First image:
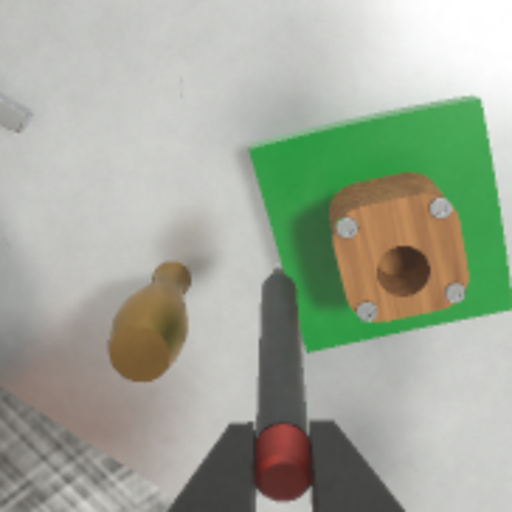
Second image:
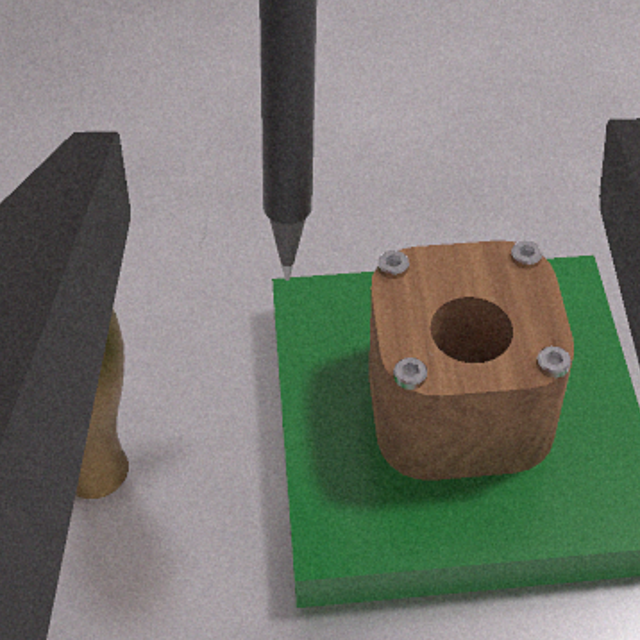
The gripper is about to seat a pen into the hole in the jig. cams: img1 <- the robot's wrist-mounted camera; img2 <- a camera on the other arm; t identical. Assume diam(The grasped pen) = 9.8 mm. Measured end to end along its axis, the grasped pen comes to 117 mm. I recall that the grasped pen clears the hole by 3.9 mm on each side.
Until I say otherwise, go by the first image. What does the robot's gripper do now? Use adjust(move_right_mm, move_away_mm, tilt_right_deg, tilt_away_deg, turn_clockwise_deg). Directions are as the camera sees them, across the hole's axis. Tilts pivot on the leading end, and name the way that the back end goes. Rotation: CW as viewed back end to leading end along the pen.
adjust(38.8, 10.6, -2, 1, 0)
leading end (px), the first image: [278, 265]
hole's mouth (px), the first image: [403, 271]
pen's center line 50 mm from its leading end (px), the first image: [279, 327]
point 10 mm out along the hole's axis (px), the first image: [407, 282]
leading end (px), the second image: [287, 278]
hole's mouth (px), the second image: [471, 329]
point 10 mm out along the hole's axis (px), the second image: [475, 300]
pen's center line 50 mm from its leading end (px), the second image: [287, 103]
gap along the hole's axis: 5.4 mm
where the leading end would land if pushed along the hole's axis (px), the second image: [288, 294]
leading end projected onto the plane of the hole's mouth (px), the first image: [278, 260]
